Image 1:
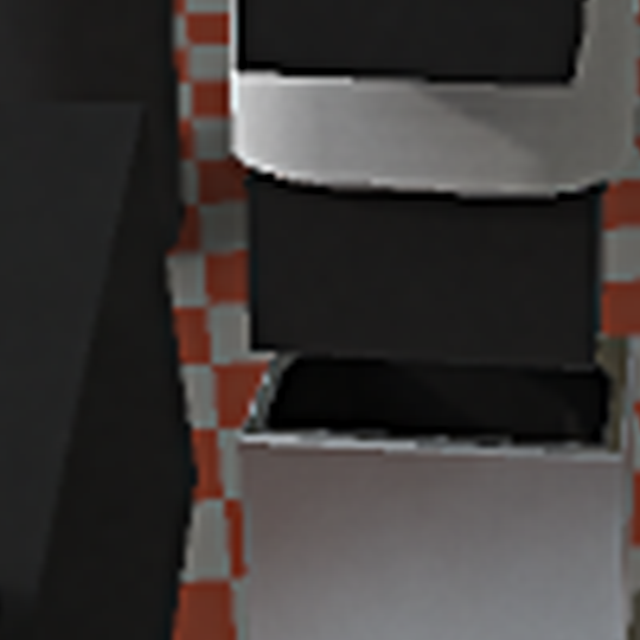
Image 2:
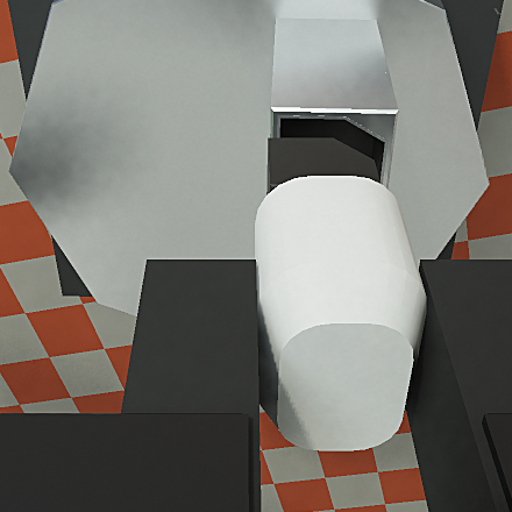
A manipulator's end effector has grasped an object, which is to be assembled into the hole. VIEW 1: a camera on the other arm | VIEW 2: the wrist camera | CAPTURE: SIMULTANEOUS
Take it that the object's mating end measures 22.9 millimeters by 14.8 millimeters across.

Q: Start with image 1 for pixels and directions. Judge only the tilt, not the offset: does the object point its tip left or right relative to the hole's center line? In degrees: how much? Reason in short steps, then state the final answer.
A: Tip at (434, 318)
10 mm back along its center line: (434, 181)
If it were straight, that would be at (432, 184)
The difference has a component of 2.1 px right
At about 14.97 px/mm, that's 2.1 / 14.97 = 0.1 mm
Its back end leans asin(0.1 / 10) = 1° that way, so its tip points left
So: Left, 1 degree

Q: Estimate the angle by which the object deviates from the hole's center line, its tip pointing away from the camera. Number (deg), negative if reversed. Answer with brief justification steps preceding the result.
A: Tip at (434, 318)
10 mm back along its center line: (434, 181)
If it were straight, that would be at (432, 184)
The difference has a component of 3.0 px away from the camera
At about 5.93 px/mm, that's 3.0 / 5.93 = 0.5 mm
Its back end leans asin(0.5 / 10) = 3° that way, so its tip points towards the camera
So: -3

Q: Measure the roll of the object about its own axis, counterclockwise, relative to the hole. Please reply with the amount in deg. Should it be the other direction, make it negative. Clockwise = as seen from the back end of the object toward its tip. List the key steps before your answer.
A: Across its tip, its midline runs from (269, 309) to (601, 327)
Matched to the hole, that would run from (269, 309) to (601, 327)
So it's rolled about 0°
So: 0

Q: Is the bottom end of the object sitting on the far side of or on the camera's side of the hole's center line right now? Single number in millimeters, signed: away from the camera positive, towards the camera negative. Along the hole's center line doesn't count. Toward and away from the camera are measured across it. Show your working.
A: Image 1: tip at (434, 318), hole at (444, 383)
Image 2: tip at (317, 207), hole at (328, 189)
Let g be the gap along the axis, d the offset away from image 1's camera, and s the offset to the right in image 1
s ≈ -0.7 mm
In image 1 it looks 4.5 mm out along the axis: 0.88 g + 0.47 d = 4.5
In image 2 it looks -1.8 mm across the axis (right is positive): 1.0 d = -1.8
Solving: g = 6.1 mm, d = -1.8 mm
So: -1.8
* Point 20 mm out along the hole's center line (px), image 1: (442, 118)
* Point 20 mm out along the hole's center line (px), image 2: (333, 268)
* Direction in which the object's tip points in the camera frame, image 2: [0.00, -0.61, 0.79]
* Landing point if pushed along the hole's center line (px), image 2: (316, 186)
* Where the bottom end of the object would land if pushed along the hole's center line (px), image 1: (435, 395)
